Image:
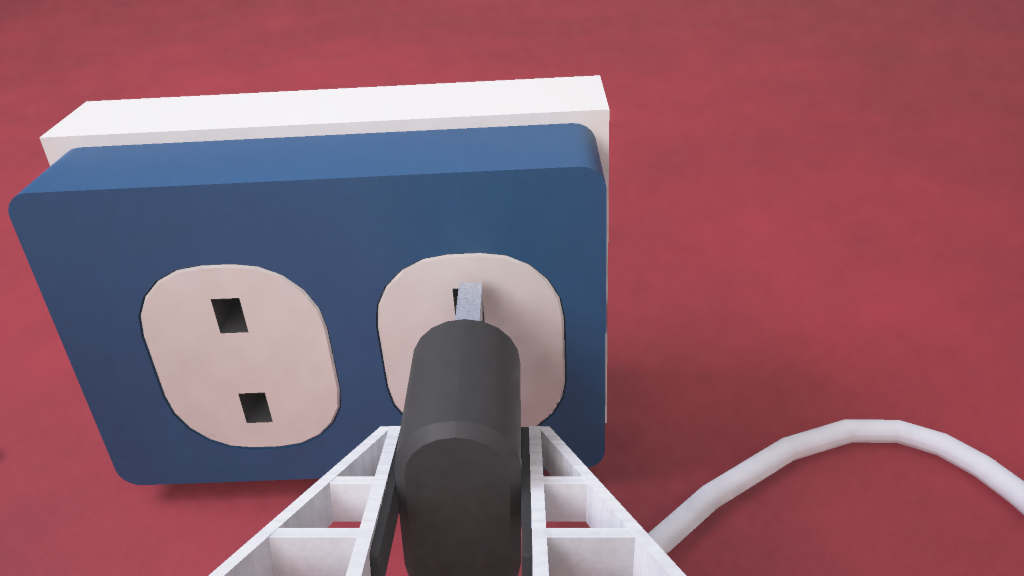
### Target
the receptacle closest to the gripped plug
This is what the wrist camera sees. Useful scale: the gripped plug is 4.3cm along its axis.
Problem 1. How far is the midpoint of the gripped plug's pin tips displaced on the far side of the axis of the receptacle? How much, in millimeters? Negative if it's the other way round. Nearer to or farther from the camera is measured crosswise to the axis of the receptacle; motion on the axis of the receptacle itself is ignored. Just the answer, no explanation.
-3.7

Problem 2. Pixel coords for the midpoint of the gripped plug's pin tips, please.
[472, 345]

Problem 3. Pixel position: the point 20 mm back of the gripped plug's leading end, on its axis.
[467, 417]

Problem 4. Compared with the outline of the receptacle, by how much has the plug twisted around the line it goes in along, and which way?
Clockwise, 3°.

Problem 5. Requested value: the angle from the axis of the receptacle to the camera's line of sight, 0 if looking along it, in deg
36

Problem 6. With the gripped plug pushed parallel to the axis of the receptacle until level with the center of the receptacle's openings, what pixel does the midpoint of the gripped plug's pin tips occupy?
[473, 338]

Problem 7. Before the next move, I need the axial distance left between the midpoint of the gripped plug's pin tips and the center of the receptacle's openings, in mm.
2.4

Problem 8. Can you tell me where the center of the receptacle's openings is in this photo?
[473, 353]

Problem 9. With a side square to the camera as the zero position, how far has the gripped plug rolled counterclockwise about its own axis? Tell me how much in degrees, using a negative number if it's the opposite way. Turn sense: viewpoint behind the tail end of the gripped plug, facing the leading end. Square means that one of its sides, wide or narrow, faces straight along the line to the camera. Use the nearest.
5
